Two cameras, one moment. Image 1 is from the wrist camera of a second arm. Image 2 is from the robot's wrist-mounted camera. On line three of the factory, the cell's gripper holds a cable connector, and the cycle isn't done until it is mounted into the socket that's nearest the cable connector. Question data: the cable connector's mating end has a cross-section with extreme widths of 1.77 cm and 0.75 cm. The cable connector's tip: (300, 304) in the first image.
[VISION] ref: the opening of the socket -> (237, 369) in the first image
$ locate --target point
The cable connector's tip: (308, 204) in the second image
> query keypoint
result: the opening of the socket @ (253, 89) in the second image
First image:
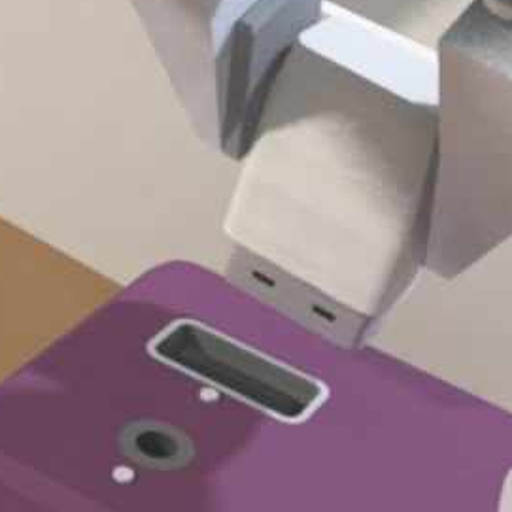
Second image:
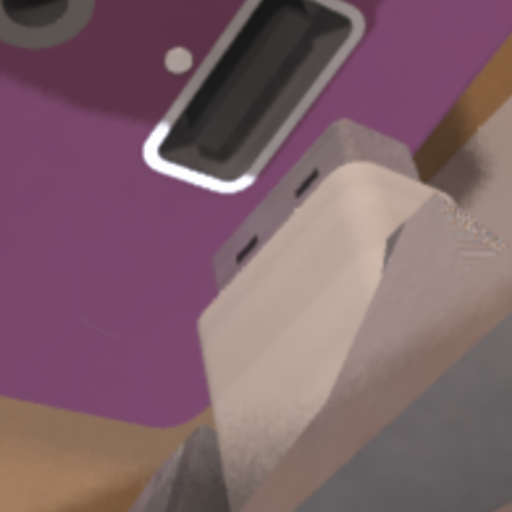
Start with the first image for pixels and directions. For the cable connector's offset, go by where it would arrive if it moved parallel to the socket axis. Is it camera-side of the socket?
No.

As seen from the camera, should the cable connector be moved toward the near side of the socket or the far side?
near

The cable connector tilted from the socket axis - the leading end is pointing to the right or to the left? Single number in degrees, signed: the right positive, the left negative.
-4

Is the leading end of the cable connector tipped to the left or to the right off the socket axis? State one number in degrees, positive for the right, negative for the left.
-4

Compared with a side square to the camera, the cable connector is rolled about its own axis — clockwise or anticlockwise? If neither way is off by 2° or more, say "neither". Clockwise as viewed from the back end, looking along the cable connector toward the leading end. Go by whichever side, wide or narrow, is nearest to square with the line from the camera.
Clockwise

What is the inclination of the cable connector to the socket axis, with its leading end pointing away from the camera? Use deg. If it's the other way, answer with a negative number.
1

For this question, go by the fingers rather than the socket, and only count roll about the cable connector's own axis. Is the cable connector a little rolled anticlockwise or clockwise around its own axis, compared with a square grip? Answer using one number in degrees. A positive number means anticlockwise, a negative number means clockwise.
1
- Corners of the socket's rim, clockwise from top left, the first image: (150, 350), (185, 320), (325, 388), (293, 421)
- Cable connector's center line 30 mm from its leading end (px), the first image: (389, 73)
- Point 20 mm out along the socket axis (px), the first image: (278, 219)
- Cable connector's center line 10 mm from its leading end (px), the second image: (334, 300)
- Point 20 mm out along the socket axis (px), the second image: (312, 261)
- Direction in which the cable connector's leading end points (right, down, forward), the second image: [-0.29, -0.69, 0.66]
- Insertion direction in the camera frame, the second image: [-0.33, -0.64, 0.69]
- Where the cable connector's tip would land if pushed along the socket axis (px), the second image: (286, 140)
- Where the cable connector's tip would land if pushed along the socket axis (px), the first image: (284, 362)
